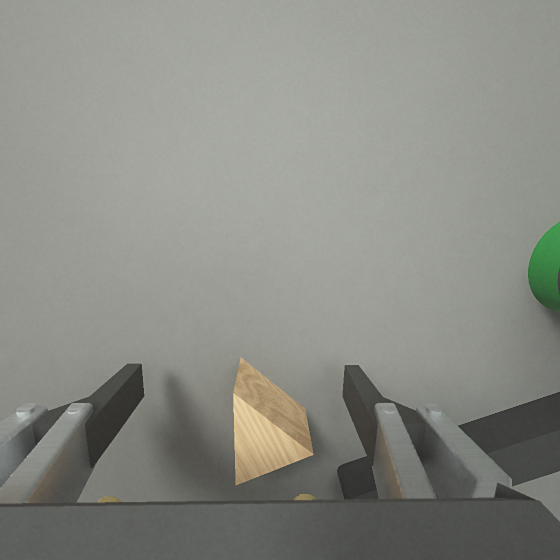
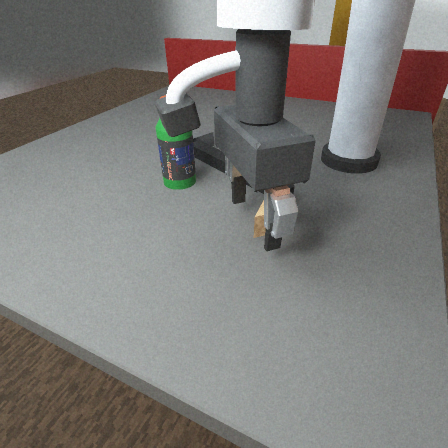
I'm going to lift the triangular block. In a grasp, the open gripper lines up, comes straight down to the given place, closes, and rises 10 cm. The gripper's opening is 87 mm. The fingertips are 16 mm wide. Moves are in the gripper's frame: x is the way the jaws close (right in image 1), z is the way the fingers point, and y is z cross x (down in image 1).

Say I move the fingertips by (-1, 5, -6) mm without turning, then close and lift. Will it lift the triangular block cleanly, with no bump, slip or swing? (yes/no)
yes

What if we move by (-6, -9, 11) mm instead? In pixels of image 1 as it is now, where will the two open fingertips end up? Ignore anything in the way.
(138, 349) and (325, 350)

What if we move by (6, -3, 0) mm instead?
(155, 374) and (356, 375)

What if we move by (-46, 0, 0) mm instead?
(32, 379) and (238, 380)

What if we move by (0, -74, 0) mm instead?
(128, 202) and (356, 208)

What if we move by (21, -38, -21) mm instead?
(170, 311) and (424, 314)
